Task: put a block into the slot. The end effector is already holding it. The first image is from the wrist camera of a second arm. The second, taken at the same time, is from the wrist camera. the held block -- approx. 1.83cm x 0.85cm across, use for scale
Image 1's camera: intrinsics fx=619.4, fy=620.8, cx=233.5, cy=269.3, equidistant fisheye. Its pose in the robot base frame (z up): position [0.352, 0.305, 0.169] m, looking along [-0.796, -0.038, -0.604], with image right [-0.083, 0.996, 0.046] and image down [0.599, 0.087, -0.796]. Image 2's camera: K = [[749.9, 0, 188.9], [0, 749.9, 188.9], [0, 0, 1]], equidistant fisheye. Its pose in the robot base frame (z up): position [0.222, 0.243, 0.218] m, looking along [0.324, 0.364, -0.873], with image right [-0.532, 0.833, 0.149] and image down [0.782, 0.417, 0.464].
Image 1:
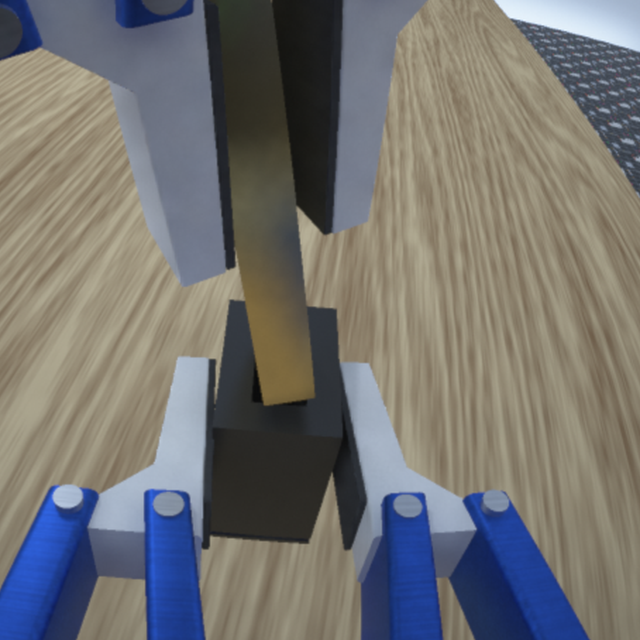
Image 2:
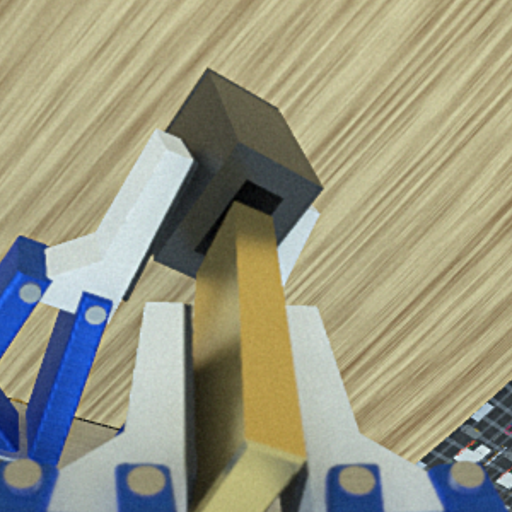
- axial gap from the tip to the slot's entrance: 3.0 mm
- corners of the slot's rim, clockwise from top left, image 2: (246, 178), (284, 198), (230, 268), (193, 250)
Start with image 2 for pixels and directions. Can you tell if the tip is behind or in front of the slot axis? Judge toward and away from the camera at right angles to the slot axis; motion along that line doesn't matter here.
behind
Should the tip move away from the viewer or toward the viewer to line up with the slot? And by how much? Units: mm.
2.2 mm toward
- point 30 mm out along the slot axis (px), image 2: (269, 317)
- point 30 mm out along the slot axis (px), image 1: (299, 227)
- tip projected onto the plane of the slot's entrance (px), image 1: (281, 375)
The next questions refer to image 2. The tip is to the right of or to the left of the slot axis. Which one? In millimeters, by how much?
2.2 mm left
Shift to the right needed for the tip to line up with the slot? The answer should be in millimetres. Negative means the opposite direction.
2.2
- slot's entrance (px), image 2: (238, 225)
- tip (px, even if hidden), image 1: (283, 364)
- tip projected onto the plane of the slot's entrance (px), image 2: (231, 236)
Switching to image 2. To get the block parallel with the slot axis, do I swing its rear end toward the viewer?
no
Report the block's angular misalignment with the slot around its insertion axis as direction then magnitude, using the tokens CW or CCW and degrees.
CCW 9
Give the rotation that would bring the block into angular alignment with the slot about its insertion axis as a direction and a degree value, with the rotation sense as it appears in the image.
clockwise 9 deg
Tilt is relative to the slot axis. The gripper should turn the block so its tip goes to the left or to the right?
So the tip goes to the left.
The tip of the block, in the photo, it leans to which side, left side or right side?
right
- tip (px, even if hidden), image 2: (233, 244)
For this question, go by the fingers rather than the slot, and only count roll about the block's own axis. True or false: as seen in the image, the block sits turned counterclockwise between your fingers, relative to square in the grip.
False
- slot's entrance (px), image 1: (280, 362)
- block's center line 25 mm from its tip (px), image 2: (236, 311)
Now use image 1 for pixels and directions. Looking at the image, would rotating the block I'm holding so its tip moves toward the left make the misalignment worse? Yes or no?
No
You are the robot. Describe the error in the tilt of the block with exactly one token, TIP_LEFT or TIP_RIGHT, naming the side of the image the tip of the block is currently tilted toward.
TIP_RIGHT
